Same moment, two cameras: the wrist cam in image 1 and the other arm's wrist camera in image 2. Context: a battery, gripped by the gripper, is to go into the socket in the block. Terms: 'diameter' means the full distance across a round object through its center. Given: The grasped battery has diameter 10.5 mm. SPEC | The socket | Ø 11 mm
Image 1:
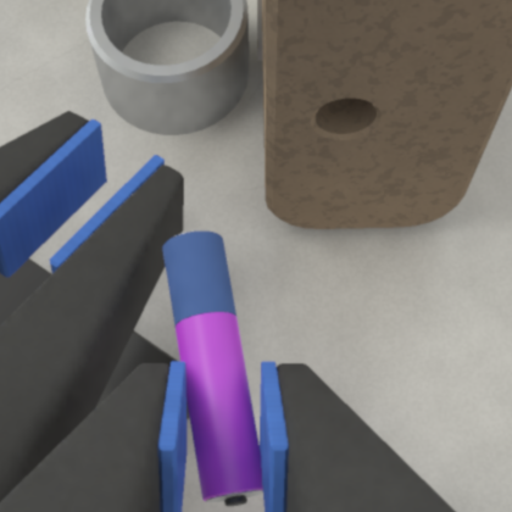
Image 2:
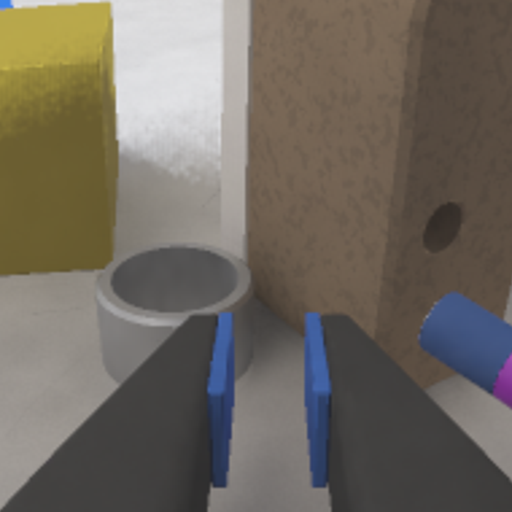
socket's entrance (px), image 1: (345, 119)
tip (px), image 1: (192, 242)
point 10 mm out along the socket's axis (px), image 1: (348, 168)
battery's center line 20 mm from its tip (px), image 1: (211, 354)
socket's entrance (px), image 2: (445, 229)
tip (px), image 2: (438, 320)
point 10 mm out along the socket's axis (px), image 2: (482, 251)
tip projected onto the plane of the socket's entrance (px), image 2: (339, 252)
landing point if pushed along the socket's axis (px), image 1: (194, 116)
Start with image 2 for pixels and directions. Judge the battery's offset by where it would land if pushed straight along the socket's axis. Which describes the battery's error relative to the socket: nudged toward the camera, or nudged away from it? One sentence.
It's nudged toward the camera.
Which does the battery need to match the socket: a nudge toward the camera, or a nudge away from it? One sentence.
It needs a nudge away from the camera.
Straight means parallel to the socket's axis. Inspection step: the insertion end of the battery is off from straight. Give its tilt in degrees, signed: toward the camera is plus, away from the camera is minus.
10°
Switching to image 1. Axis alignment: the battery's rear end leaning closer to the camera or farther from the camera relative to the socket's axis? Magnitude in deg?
5 deg farther
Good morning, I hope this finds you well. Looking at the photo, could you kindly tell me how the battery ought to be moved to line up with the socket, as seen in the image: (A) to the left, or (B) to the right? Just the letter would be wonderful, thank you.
B
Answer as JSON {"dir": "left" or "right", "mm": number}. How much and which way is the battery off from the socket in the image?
{"dir": "left", "mm": 27.2}
